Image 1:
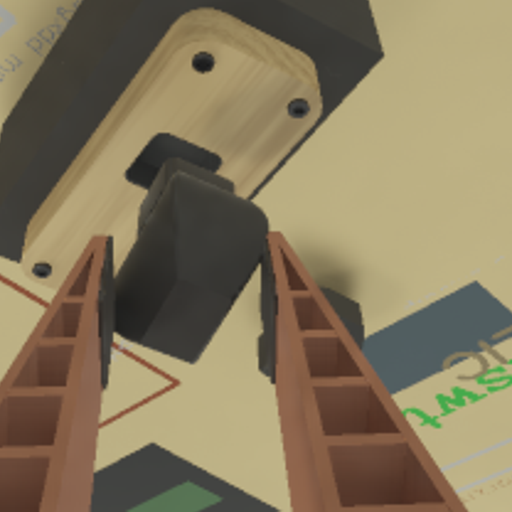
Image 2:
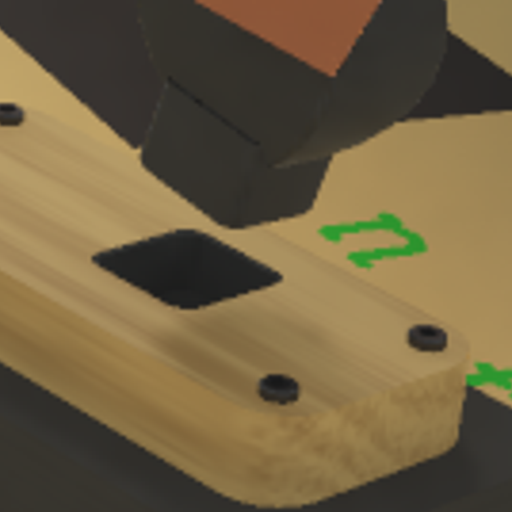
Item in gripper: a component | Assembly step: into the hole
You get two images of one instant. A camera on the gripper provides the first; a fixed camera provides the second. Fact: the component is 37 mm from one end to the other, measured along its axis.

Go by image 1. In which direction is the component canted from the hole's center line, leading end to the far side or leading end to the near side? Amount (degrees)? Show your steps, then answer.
If it were straight, the component would be seen about 46° from end-on
It's seen about 33° from end-on
Its tail end leans 46 - 33 = 13° to the near side, so its leading end points to the far side
So: far side, 13°

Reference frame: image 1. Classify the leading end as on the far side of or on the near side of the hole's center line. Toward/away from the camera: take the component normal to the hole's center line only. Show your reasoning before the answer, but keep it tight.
Image 1: leading end at x=187, y=196, hole at x=173, y=168
Image 2: leading end at x=224, y=187, hole at x=187, y=268
Let g be the gap along the axis, d the offset away from image 1's camera, and s the offset to the right in image 1
s ≈ 2.8 mm
In image 1 it looks 5.4 mm out along the axis: 0.7 g + 0.71 d - 0.01 s = 5.4
In image 2 it looks 3.0 mm across the axis (right is positive): -0.97 d - 0.25 s = 3.0
Solving: g = 11.6 mm, d = -3.8 mm
So: near side

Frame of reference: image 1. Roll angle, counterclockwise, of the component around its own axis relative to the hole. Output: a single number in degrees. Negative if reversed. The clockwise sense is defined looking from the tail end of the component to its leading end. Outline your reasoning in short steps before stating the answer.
Across its leading end, its midline runs from x=154, y=182 to x=219, y=210
Matched to the hole, that would run from x=155, y=180 to x=217, y=212
So it's rolled about 5° counterclockwise
So: 5

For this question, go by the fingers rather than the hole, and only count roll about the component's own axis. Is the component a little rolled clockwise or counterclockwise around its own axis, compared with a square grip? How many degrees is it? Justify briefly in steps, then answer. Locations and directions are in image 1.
Across its leading end, its midline runs from x=154, y=182 to x=219, y=210
Square in the fingers, that would run from x=150, y=197 to x=223, y=196
So it's rolled about 27° clockwise
So: clockwise, 27°

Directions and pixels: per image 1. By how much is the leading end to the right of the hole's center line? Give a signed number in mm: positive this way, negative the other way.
2.8

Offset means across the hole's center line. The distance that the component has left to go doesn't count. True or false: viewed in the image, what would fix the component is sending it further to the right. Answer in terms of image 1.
False
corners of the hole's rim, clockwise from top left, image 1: x=159, y=130, x=224, y=159, x=186, y=204, x=122, y=178
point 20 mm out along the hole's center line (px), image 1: x=171, y=242
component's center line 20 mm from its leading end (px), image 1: x=186, y=258
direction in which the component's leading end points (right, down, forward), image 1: [-0.04, -0.42, 0.91]
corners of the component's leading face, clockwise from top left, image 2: x=134, y=161, x=221, y=144, x=312, y=212, x=227, y=232
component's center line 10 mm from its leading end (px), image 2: x=254, y=107
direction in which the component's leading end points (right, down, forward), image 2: [-0.35, 0.81, 0.46]
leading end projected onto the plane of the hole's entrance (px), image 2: x=213, y=285
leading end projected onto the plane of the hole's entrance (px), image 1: x=187, y=155
